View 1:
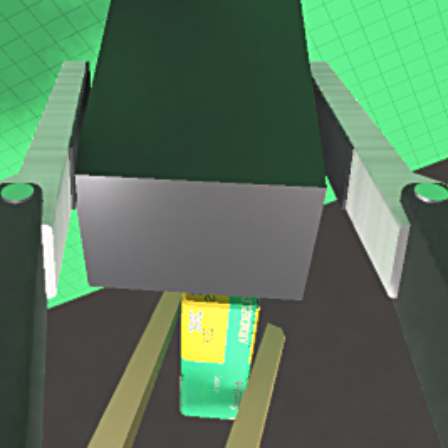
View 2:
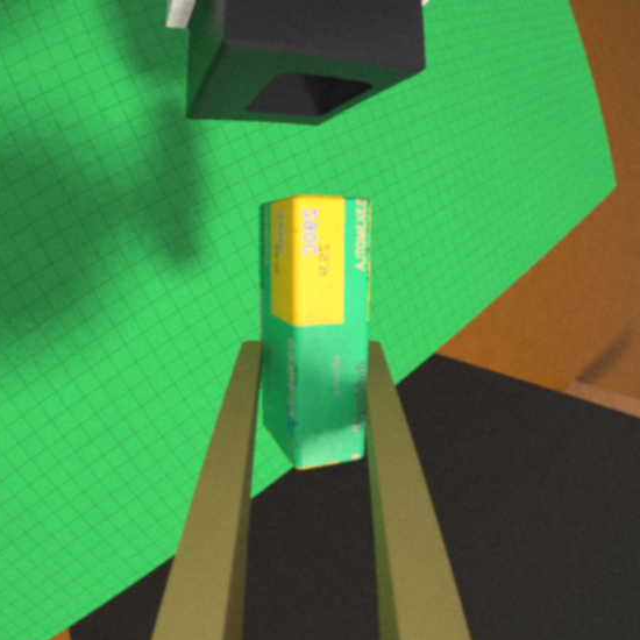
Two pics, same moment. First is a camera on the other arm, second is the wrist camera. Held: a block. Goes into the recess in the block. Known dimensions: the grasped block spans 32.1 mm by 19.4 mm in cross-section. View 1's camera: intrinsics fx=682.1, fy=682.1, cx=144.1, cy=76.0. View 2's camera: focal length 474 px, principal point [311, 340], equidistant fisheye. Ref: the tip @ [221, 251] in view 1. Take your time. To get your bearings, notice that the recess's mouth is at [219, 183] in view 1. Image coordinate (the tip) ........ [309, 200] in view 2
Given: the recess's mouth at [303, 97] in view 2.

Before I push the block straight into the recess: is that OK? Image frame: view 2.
Yes. It's lined up and straight, so guide it straight in.
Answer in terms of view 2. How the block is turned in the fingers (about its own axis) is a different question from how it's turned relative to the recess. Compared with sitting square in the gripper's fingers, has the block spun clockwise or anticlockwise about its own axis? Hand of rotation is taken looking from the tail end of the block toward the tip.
Clockwise
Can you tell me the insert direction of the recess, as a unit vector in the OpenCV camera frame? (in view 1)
[-0.03, -0.75, -0.66]
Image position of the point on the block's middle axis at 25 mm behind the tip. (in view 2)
[309, 296]
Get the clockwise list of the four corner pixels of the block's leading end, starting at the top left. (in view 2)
[260, 203], [296, 194], [368, 197], [319, 204]
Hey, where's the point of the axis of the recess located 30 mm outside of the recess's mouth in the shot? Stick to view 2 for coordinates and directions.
[303, 210]
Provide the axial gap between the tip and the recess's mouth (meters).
0.027
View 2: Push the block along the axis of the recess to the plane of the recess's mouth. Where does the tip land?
[309, 98]
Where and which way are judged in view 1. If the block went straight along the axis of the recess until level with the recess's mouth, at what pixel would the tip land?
[226, 184]
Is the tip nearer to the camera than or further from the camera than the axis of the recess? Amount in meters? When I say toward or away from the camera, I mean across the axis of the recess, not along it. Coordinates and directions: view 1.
0.000 m
